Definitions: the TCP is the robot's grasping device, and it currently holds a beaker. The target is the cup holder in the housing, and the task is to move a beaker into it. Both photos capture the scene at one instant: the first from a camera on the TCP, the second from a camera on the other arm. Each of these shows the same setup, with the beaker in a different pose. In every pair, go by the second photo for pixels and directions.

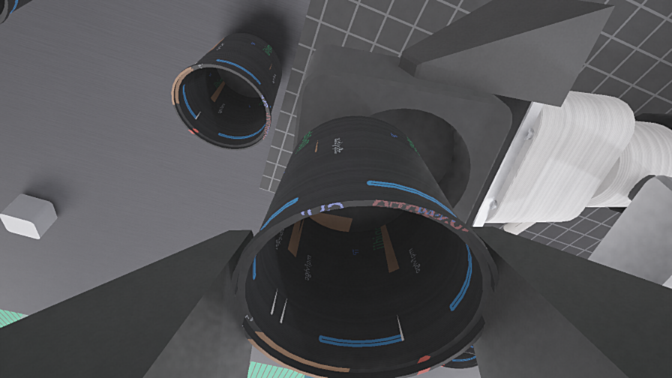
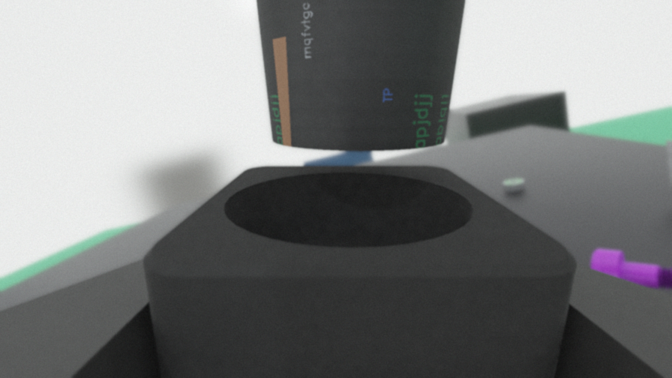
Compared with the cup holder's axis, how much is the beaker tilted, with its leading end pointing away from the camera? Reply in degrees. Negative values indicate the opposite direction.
0
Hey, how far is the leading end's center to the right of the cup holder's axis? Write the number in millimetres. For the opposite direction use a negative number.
2

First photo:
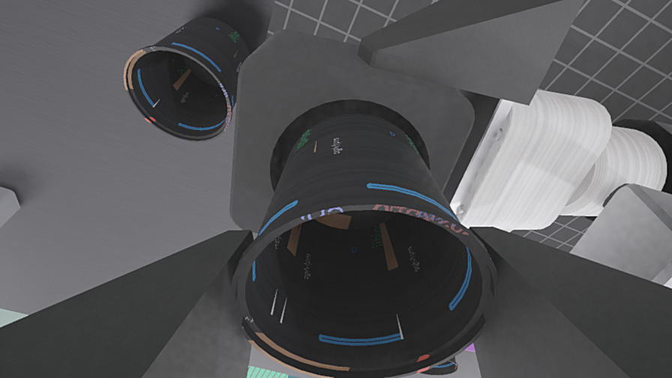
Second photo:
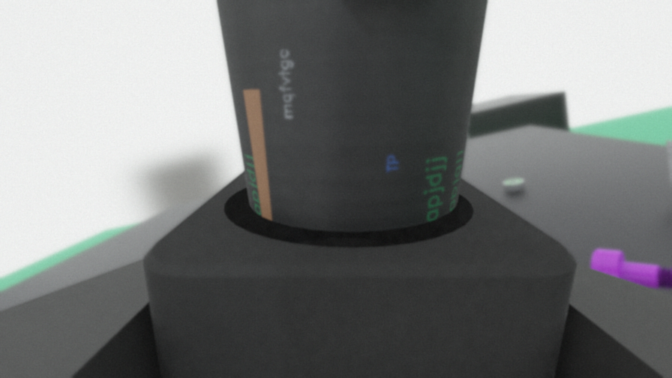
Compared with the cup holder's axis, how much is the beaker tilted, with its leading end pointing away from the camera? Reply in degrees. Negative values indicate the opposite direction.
1
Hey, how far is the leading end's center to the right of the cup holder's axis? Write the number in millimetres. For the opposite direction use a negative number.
1

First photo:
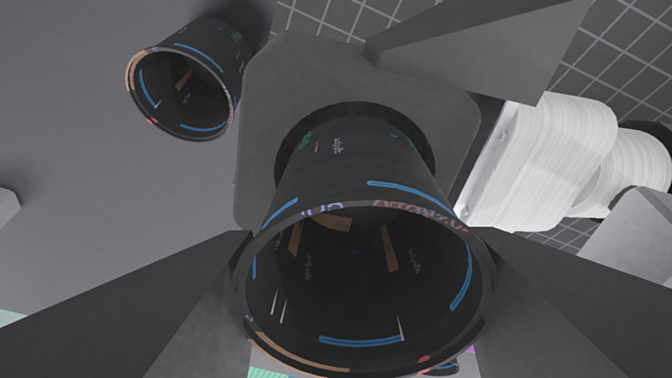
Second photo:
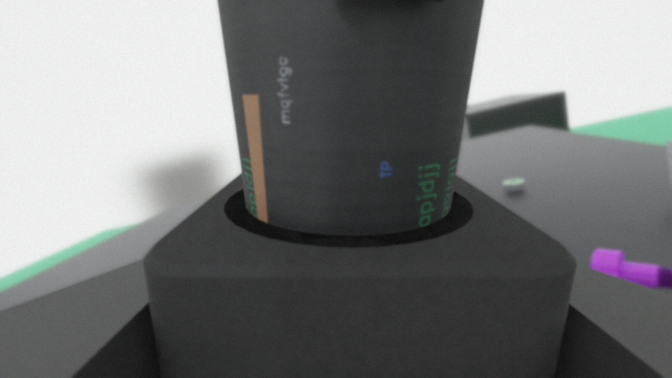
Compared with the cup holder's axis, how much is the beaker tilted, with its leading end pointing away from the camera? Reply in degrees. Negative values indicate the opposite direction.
0
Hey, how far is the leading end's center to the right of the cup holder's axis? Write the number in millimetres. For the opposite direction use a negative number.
0

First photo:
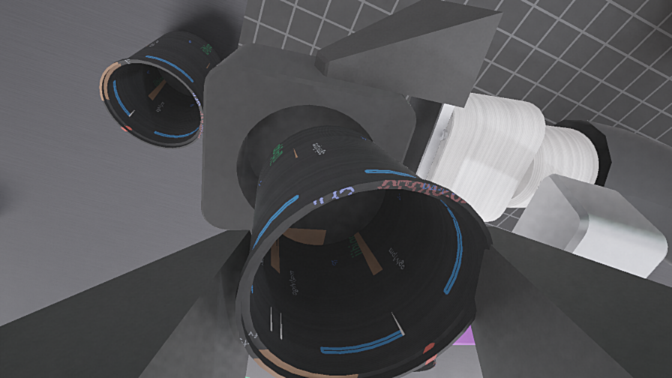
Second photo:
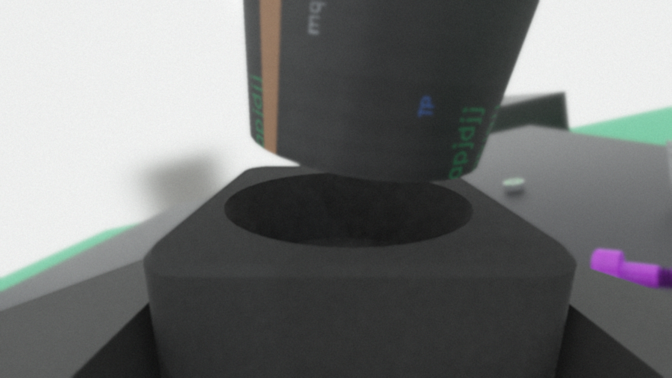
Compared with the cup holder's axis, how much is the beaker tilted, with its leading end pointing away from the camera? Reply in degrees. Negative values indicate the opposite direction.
8
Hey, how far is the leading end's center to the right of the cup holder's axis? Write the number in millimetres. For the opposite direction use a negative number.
3

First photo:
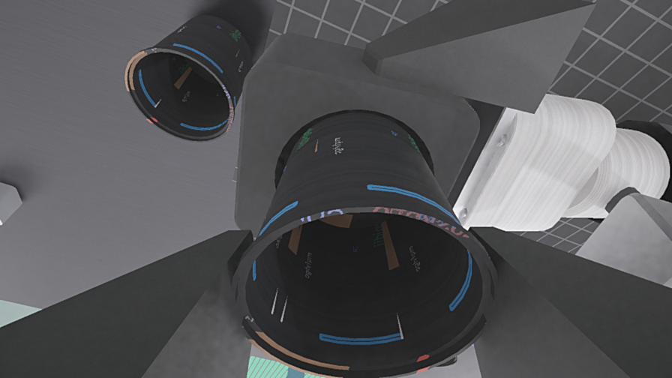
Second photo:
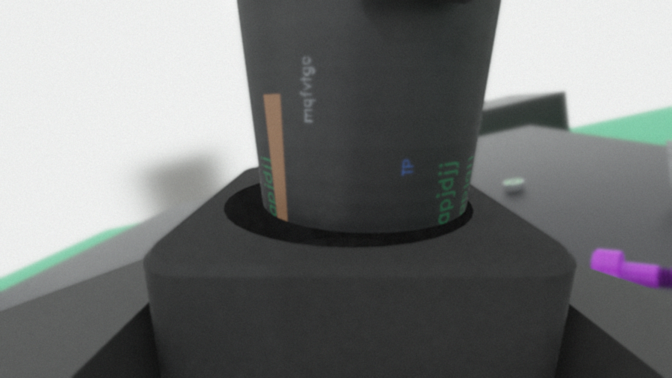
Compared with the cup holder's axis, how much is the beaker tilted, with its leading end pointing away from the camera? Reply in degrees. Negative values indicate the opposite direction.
0
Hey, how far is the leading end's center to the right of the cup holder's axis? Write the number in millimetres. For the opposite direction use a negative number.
3

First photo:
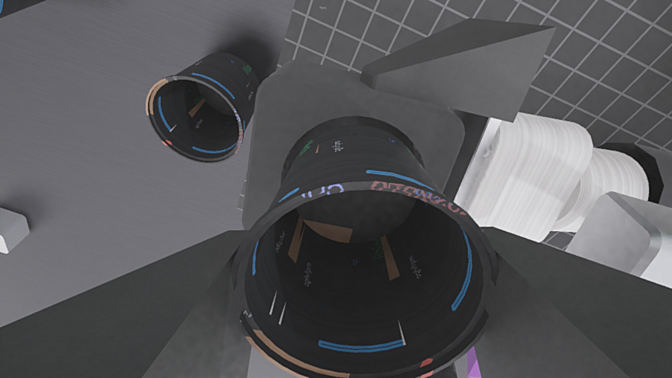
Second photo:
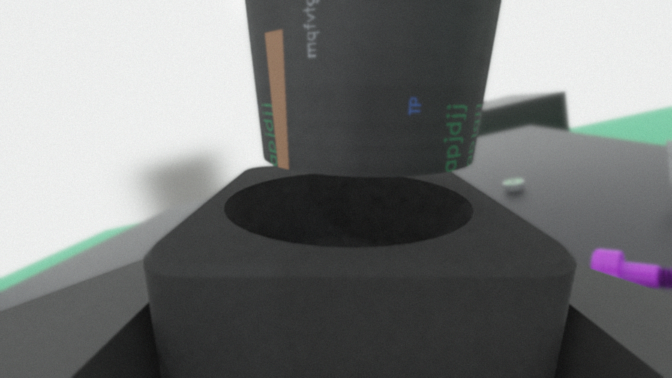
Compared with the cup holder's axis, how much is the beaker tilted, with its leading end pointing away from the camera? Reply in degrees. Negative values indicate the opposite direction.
0
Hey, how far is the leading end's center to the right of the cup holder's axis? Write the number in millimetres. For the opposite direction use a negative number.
4
